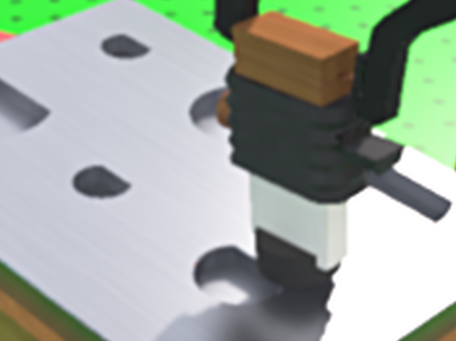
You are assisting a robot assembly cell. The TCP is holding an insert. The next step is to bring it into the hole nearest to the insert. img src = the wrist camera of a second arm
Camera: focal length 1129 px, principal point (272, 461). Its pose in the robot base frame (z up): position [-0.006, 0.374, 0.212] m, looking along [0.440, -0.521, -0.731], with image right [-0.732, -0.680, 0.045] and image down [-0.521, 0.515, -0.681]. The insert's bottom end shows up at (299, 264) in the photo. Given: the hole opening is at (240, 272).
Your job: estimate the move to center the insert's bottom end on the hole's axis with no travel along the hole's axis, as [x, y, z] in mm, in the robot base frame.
[9.1, 12.3, 0.0]
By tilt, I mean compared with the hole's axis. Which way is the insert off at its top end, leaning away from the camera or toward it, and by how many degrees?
Away from the camera, 4.2°
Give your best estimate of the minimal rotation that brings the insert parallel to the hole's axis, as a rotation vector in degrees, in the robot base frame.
[0, -6, 0]
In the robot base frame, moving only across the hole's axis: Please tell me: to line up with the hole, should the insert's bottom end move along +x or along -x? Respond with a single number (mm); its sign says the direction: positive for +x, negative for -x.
9.1
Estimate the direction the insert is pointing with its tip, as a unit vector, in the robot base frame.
[-0.11, 0.00, -0.99]
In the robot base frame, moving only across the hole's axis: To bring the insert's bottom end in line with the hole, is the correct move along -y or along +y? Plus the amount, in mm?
+y, 12.3 mm
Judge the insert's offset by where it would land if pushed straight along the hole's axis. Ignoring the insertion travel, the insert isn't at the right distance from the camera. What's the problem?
It's too far from the camera.
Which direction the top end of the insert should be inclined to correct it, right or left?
It should be inclined to the right.
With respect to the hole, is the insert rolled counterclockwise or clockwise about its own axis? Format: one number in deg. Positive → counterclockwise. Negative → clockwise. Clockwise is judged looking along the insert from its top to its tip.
0.0
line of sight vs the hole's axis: 52.4°
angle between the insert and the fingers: 8.1°
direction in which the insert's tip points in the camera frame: [0.03, 0.73, 0.68]
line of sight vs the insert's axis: 57.1°
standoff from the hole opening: 1.3 mm
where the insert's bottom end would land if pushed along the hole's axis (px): (299, 268)
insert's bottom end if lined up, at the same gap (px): (240, 268)
